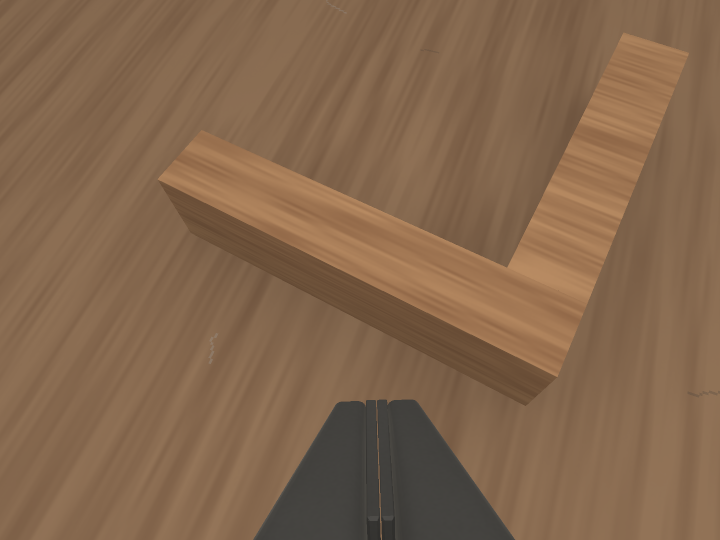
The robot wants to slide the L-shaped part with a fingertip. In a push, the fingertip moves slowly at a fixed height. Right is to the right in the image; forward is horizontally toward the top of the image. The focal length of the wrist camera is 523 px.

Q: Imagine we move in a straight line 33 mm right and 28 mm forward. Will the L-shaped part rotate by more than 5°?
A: Yes

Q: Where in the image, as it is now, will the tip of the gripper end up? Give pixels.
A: (510, 302)
